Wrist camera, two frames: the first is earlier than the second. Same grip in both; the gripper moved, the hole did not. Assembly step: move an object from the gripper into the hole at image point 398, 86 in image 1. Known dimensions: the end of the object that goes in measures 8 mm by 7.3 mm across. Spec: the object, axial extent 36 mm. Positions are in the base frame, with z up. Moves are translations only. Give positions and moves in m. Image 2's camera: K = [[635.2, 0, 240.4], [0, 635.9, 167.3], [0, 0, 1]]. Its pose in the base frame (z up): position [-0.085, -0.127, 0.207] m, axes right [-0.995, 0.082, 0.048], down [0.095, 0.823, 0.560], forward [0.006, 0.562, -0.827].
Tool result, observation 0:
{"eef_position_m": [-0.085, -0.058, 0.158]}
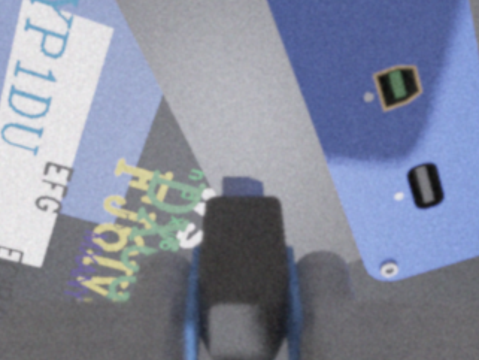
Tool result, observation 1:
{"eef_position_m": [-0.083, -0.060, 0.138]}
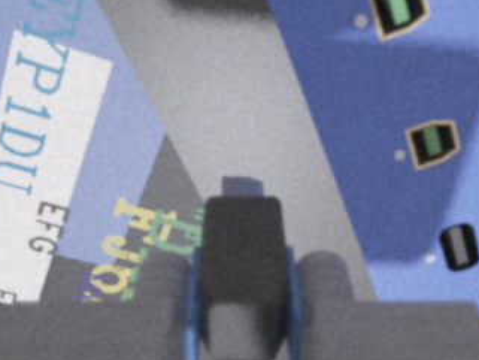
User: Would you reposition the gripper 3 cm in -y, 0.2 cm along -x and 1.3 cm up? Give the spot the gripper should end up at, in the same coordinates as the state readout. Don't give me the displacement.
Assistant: [-0.085, -0.090, 0.151]
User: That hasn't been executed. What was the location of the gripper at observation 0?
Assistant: [-0.085, -0.058, 0.158]
